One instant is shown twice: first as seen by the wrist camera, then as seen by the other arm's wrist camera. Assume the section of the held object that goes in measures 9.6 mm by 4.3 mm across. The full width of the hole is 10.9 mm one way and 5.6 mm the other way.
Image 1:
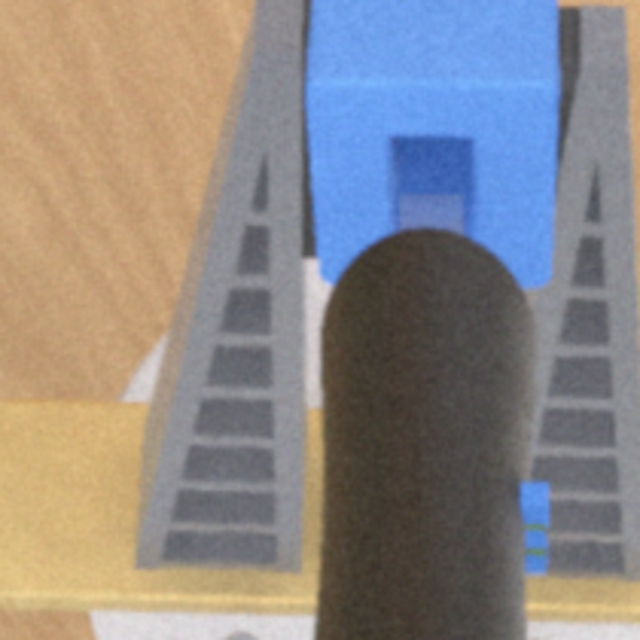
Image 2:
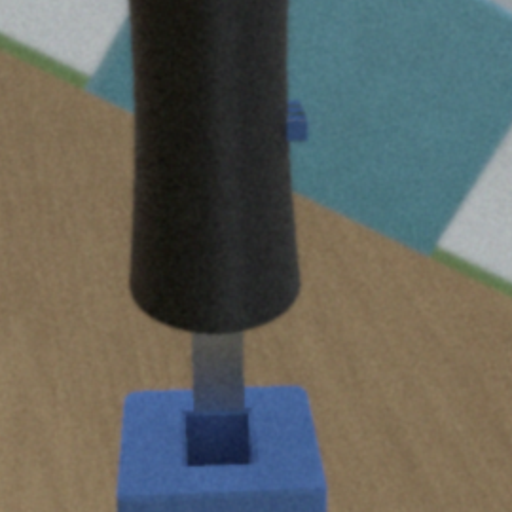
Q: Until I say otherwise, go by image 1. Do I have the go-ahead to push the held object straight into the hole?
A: Yes. It's lined up and straight, so slide it straight in.
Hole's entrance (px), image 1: (433, 191)
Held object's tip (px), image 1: (432, 237)
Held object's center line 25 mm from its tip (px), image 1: (423, 546)
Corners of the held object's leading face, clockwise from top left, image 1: (401, 195), (461, 195), (462, 279), (404, 278)
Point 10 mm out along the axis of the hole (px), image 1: (430, 304)
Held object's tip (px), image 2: (217, 390)
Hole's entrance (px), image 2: (218, 436)
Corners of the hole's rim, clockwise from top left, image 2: (185, 412), (248, 409), (254, 461), (186, 464)
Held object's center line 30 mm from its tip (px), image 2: (209, 48)
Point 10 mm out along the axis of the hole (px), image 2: (216, 326)
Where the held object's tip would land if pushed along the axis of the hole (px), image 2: (218, 436)
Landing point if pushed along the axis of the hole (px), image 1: (433, 191)
